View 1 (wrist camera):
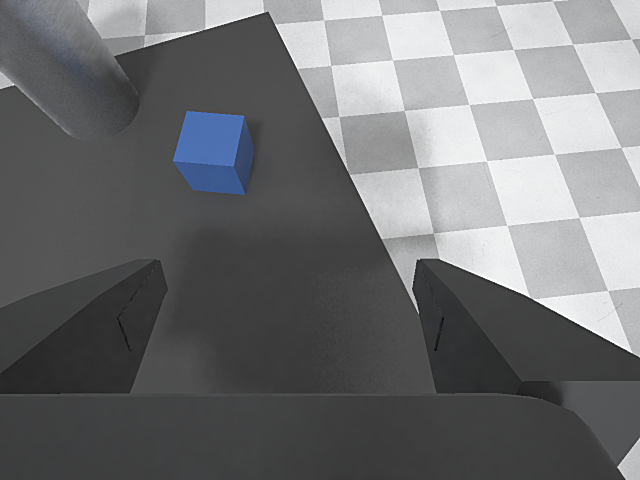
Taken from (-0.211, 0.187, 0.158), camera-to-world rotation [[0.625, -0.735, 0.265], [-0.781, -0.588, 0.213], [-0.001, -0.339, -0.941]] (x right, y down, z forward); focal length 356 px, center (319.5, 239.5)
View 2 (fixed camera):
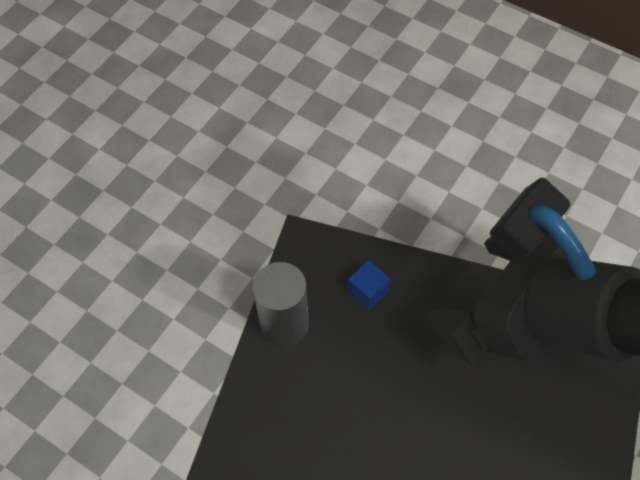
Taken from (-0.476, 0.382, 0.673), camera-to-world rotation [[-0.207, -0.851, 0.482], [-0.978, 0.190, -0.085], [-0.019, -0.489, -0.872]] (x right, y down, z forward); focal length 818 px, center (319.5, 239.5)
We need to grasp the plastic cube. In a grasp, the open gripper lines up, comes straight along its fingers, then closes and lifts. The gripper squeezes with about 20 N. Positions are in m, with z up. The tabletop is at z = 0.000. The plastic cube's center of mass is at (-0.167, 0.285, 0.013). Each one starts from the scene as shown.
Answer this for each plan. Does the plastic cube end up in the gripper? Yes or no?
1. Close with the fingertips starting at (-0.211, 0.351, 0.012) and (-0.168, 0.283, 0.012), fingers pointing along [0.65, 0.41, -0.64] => No
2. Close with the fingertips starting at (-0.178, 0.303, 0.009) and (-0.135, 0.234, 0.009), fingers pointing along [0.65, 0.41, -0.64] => Yes
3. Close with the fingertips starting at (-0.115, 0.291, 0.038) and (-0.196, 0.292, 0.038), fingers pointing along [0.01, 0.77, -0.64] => No
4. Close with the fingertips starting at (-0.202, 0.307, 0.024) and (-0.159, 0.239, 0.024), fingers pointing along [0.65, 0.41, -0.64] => No
